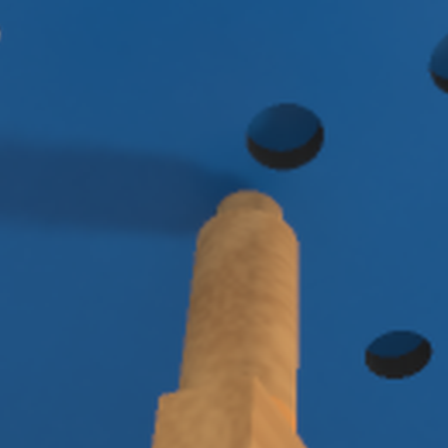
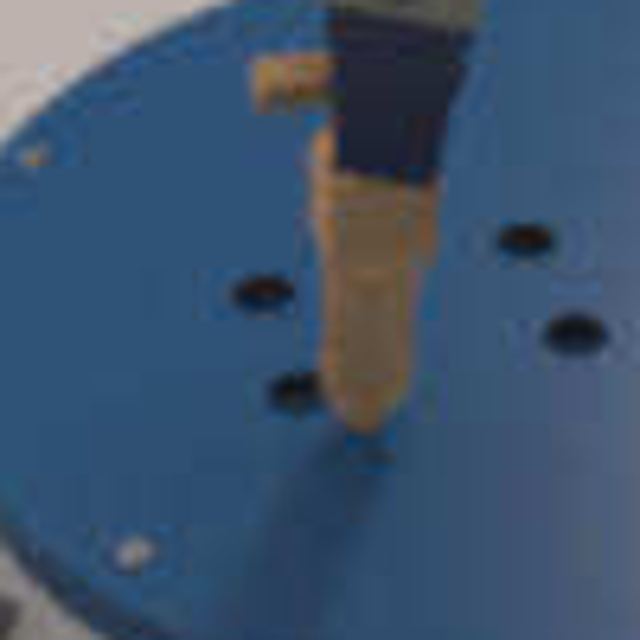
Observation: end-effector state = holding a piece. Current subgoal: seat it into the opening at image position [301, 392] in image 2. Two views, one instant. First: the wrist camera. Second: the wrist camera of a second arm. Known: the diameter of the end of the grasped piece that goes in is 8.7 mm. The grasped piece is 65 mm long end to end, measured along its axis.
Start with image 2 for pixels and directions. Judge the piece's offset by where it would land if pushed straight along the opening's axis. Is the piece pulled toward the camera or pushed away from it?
pulled
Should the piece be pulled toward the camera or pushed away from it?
pushed
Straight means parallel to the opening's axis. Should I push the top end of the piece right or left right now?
Left
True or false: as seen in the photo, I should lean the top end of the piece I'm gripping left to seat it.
True
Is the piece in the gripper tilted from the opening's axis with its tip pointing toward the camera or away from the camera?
away
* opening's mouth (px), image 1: [284, 137]
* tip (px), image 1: [249, 214]
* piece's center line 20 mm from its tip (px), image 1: [241, 334]
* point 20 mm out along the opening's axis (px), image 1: [299, 235]
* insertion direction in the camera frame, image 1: [0.00, -0.55, 0.84]
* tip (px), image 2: [364, 407]
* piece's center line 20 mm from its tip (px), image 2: [369, 306]
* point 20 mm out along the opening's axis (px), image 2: [289, 282]
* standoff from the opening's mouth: 2.1 mm
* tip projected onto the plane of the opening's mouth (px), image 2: [365, 418]
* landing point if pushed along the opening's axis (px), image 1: [248, 204]
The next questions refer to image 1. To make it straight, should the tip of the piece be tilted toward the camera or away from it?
The tip should be tilted 6° away from the camera.
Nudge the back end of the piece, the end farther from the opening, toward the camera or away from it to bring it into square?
Toward the camera
